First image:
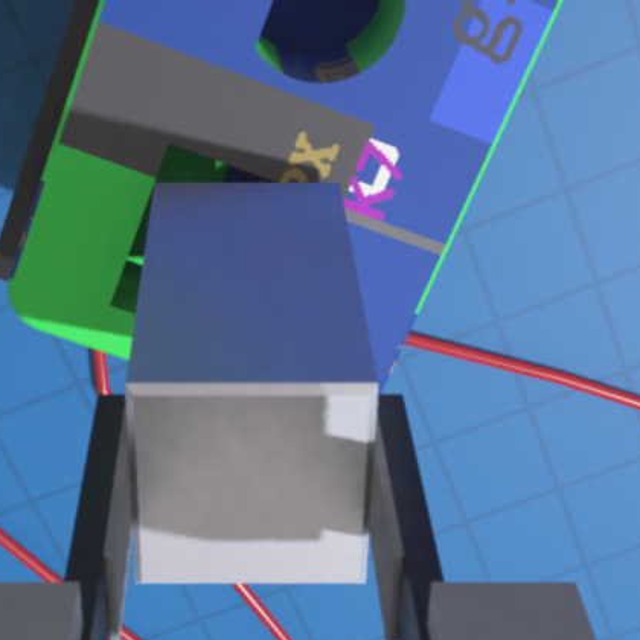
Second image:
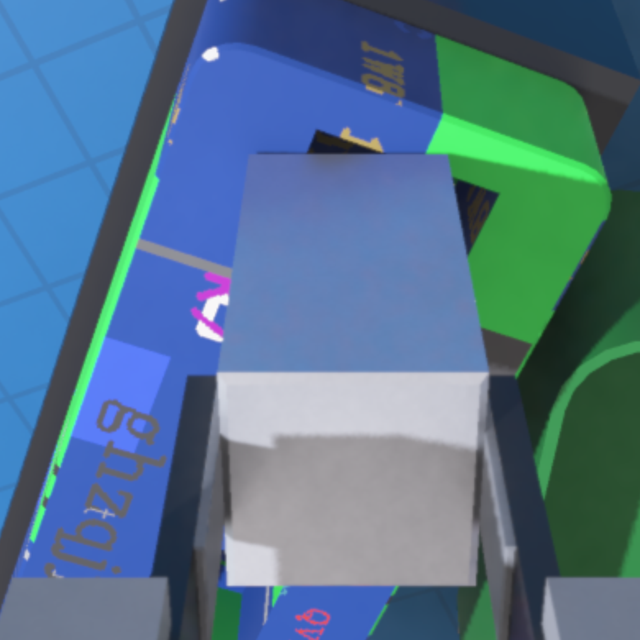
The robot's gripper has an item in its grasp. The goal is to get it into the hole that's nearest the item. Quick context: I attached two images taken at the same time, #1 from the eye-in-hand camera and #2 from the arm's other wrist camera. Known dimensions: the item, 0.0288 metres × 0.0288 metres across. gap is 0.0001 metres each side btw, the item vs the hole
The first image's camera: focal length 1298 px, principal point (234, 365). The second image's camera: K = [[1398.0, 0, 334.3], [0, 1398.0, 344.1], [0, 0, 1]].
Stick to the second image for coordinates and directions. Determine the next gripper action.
Swing the item's back end 5.9° farther from the camera, pivoting on its tip. Twist it 20.8° clockwise, as seen from its back end. Move the item 3.8 mm right and 0.9 mm farther from the camera. Then push it straight in.
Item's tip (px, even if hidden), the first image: (246, 264)
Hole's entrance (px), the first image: (222, 256)
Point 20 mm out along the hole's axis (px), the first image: (224, 299)
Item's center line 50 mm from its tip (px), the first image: (249, 428)
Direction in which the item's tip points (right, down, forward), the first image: [0.00, -0.49, 0.87]
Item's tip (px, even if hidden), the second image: (347, 242)
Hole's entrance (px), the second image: (372, 241)
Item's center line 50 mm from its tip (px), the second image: (351, 419)
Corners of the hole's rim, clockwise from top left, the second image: (316, 128), (500, 193), (424, 342), (251, 286)
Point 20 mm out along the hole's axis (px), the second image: (373, 314)
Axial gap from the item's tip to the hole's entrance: 1.8 mm
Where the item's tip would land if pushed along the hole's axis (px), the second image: (347, 235)
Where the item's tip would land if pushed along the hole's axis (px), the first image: (246, 261)
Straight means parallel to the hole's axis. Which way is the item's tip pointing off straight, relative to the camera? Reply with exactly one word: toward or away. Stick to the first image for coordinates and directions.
toward
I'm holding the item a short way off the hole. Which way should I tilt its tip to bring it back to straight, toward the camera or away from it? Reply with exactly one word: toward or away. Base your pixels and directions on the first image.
away
